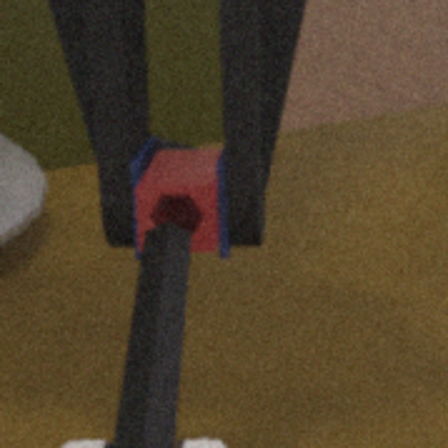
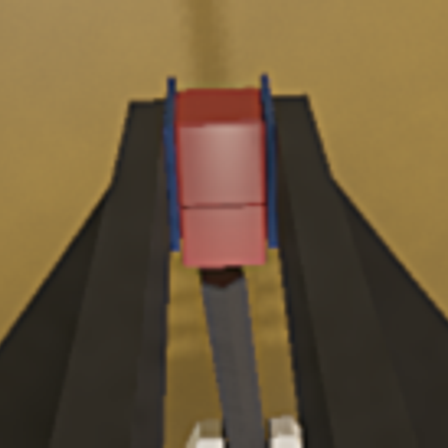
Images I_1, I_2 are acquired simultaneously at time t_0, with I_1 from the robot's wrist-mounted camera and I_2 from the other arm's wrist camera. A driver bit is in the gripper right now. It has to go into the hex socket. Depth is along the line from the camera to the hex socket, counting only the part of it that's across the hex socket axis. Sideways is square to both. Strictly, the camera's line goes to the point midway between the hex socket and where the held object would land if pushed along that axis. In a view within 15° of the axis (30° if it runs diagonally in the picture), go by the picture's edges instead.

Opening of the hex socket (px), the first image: (176, 219)
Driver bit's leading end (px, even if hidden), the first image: (167, 242)
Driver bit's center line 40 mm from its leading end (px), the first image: (148, 408)
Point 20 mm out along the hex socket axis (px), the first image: (158, 261)
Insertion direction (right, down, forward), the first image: [-0.01, -0.28, 0.96]
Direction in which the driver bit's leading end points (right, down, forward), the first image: [-0.07, -0.47, 0.88]
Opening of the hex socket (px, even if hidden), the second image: (224, 244)
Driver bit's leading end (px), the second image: (221, 271)
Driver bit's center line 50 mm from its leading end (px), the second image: (245, 434)
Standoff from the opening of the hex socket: 7 mm
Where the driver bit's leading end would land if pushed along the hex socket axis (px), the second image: (220, 238)
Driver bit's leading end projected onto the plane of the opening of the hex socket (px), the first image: (173, 229)

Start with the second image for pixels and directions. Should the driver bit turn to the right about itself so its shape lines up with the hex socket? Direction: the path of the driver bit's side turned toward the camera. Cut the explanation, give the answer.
Yes

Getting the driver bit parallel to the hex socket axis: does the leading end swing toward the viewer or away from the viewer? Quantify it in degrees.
Away, 12°

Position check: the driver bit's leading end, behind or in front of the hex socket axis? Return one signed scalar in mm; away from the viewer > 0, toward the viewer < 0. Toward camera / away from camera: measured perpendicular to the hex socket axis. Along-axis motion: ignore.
2

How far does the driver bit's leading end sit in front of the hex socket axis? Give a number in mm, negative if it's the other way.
-2
